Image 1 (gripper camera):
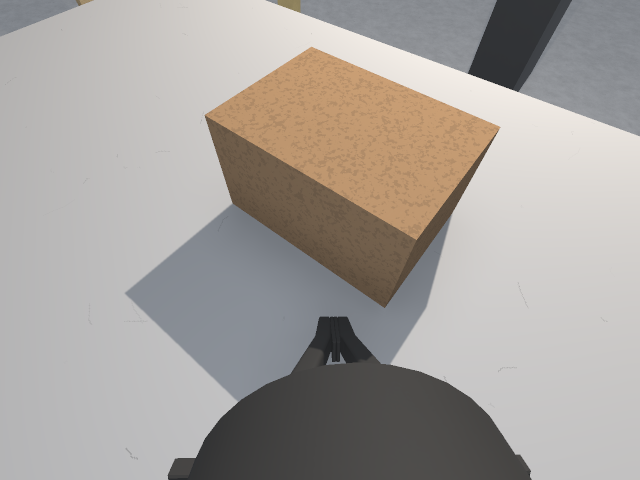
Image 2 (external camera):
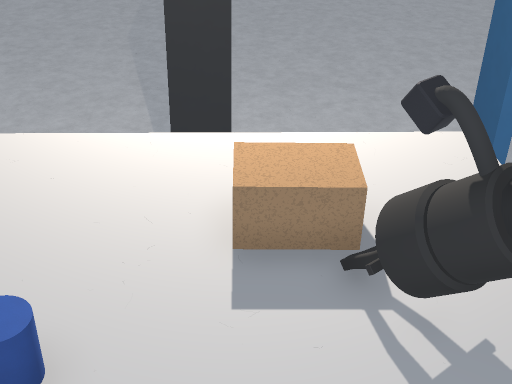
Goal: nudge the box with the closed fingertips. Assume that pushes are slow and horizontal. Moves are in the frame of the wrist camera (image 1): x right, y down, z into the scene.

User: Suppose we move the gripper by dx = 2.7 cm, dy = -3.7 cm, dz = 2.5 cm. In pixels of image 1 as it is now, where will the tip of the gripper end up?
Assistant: [376, 251]

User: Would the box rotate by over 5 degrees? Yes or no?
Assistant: Yes
